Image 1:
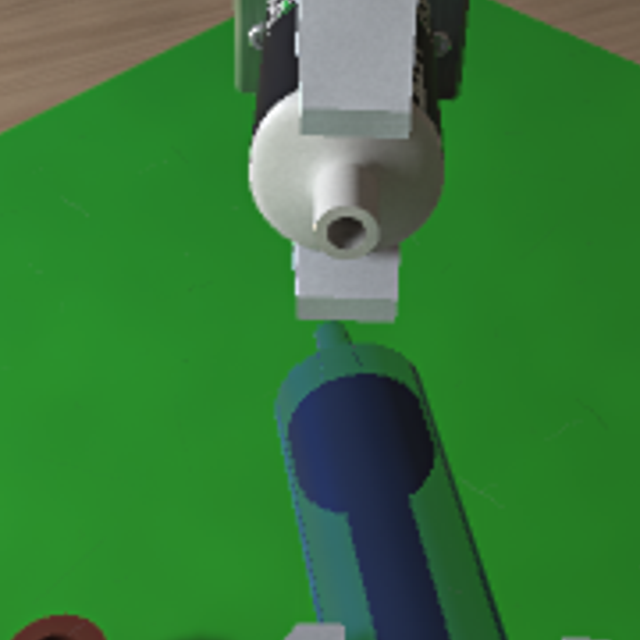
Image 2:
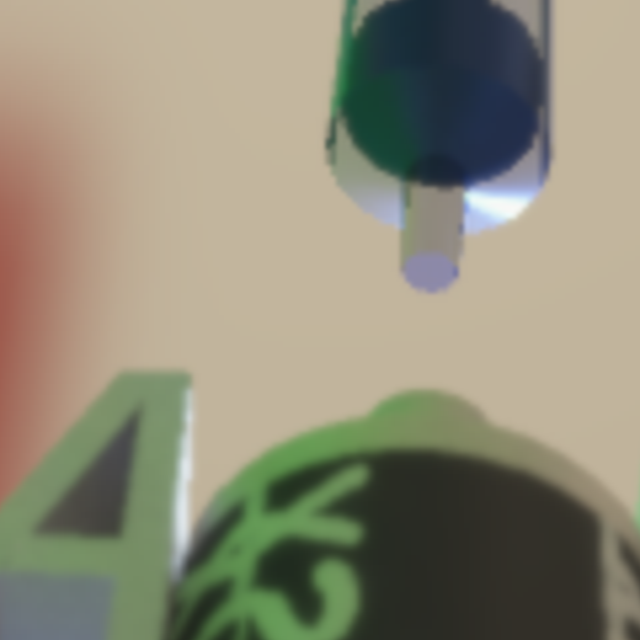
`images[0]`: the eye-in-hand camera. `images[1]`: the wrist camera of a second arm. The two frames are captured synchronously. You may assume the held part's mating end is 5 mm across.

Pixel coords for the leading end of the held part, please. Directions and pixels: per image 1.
[331, 333]

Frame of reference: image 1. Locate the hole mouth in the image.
[346, 233]

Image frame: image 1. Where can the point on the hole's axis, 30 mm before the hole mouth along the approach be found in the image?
[344, 378]

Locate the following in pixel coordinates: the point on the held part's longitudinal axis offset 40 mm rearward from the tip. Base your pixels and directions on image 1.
[396, 578]

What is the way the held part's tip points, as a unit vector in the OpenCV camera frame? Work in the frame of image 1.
[-0.19, -0.57, 0.80]

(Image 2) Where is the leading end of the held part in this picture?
[430, 272]

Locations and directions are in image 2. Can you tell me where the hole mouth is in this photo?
[427, 446]

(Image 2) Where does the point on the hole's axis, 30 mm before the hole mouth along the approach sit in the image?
[439, 185]

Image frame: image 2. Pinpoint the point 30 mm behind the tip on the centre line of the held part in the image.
[447, 12]

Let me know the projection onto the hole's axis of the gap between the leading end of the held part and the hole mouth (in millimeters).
21 mm

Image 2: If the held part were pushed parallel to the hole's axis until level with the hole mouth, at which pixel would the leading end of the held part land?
[420, 468]

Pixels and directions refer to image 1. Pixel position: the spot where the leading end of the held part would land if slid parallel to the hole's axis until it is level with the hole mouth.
[333, 234]

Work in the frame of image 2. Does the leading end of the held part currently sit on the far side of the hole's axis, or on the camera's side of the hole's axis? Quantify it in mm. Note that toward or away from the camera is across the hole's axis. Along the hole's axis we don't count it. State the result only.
far side, 2 mm

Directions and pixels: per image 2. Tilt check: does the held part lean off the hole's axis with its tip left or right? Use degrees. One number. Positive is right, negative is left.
-1

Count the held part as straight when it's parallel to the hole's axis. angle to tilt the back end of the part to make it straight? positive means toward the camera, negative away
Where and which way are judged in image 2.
-10°

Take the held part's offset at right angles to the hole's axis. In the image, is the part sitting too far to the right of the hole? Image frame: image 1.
No

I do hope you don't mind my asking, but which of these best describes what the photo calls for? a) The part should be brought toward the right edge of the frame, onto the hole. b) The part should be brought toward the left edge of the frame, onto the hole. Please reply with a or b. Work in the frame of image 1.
a

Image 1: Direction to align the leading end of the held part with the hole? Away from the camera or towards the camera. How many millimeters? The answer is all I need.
0 mm
